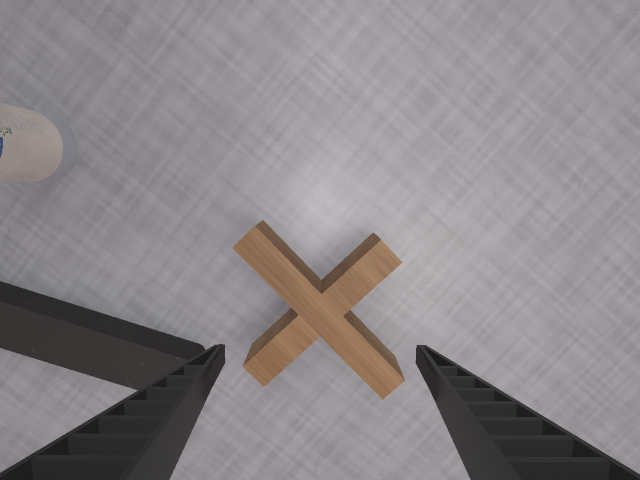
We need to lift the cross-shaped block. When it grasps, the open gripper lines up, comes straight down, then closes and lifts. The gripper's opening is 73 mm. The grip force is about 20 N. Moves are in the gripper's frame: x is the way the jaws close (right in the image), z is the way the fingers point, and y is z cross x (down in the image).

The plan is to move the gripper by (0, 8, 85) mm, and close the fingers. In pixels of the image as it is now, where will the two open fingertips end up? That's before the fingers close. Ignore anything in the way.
(259, 306) and (382, 306)

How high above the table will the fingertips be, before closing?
16 mm

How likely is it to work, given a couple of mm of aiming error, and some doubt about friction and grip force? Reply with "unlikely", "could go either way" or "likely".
likely

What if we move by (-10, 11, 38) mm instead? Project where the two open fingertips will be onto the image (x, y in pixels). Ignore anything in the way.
(223, 340) and (375, 341)

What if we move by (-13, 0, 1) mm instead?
(192, 352) and (381, 352)
